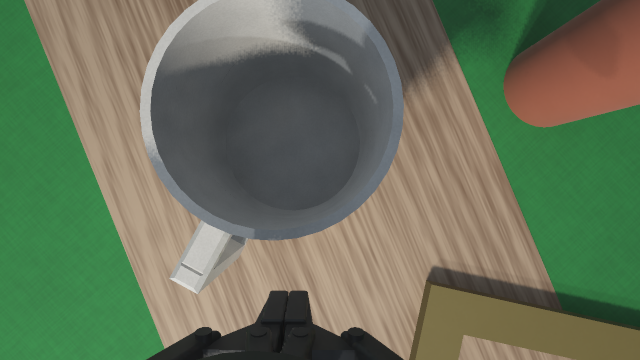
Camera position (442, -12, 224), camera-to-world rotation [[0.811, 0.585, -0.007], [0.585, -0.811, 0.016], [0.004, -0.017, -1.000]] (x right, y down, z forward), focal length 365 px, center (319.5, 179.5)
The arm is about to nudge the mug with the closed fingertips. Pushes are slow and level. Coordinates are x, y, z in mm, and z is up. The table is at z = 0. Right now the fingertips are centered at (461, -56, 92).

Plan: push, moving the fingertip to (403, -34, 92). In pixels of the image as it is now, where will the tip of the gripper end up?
(197, 170)

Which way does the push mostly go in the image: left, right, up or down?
up

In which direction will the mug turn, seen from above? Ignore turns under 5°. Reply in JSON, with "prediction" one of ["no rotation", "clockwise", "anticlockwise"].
{"prediction": "clockwise"}
